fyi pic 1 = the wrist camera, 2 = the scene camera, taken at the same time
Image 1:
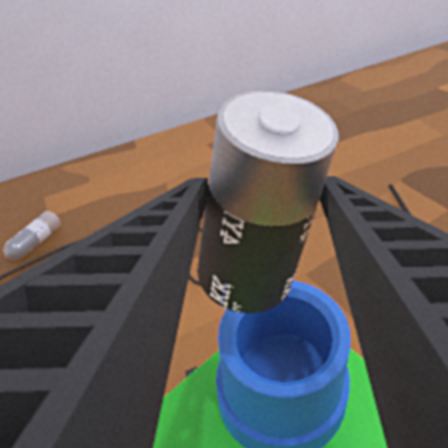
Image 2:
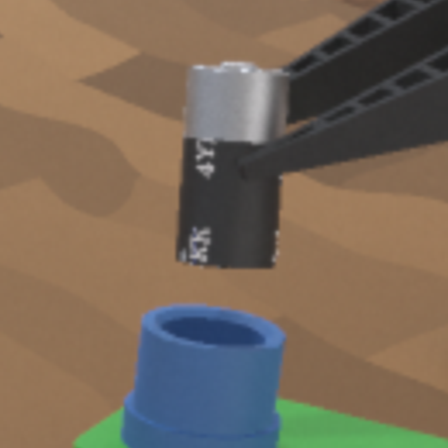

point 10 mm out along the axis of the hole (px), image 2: (218, 291)
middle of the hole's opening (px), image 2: (214, 326)
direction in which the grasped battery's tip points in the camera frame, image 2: [-0.06, 0.99, 0.13]
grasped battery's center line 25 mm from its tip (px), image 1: (259, 207)
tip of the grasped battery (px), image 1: (245, 272)
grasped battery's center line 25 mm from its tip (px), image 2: (232, 166)
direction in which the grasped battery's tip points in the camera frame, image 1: [-0.18, 0.77, 0.61]
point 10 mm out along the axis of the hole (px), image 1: (284, 310)
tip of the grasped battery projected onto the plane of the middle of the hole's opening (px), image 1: (247, 319)
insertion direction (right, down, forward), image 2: [-0.11, 0.95, 0.29]

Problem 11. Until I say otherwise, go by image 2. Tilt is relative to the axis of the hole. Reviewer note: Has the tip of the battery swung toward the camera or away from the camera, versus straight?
The tip has swung 9° toward the camera.
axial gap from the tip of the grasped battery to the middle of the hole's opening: 20.9 mm

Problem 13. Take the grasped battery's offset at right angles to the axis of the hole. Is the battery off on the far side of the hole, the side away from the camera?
No

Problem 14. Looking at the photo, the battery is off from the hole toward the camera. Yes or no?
Yes
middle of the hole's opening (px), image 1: (284, 331)
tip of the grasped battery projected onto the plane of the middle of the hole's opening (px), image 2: (215, 340)
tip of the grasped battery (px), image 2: (225, 263)

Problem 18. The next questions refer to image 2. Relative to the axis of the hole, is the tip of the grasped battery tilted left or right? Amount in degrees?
4° right
